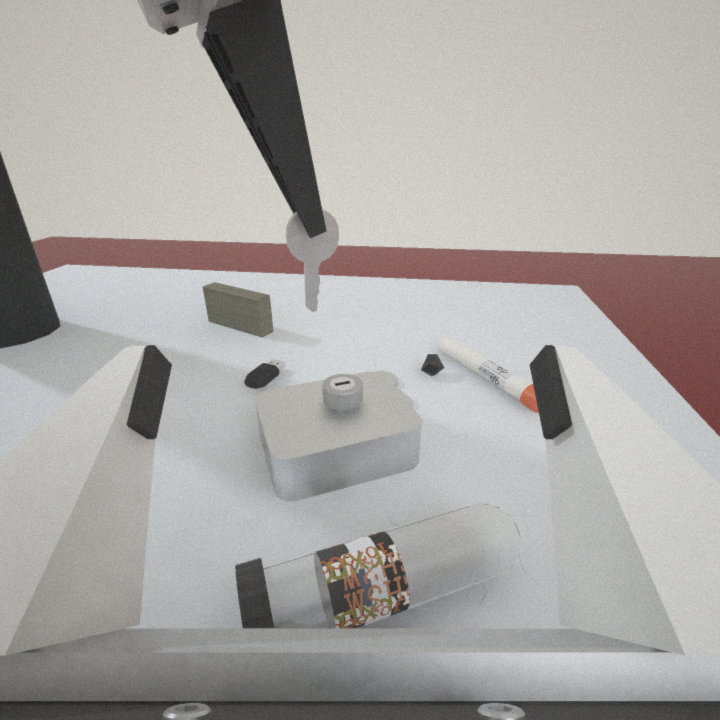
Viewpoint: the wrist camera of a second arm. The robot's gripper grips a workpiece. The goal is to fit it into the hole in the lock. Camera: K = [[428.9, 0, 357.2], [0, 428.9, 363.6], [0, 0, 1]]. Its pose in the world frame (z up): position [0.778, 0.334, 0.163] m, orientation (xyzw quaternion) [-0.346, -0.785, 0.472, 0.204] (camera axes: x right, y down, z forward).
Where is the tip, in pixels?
(314, 310)
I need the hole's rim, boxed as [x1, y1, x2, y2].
[334, 380, 351, 386]
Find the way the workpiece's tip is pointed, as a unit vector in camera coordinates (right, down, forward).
[-0.04, 0.87, 0.50]
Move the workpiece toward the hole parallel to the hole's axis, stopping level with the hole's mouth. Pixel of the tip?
(318, 388)
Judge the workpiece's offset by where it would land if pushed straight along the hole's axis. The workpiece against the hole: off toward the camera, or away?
toward the camera
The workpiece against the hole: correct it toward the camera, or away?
away
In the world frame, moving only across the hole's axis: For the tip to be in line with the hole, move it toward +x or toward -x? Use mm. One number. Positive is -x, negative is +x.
12.9
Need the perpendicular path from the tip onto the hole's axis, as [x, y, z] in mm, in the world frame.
[-12.9, 6.4, 0.0]
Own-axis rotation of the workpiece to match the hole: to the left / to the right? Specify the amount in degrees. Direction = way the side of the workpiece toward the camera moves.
Unclear from this view: somewhere between 14 deg left and 14 deg right. A closer look or another angle would help.
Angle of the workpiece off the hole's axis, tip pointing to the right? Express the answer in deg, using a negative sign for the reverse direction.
-2
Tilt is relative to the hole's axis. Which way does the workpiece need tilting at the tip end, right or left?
Right
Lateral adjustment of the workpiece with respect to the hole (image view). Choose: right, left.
Right
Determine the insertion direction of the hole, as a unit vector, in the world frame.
[0.00, 0.00, -1.00]
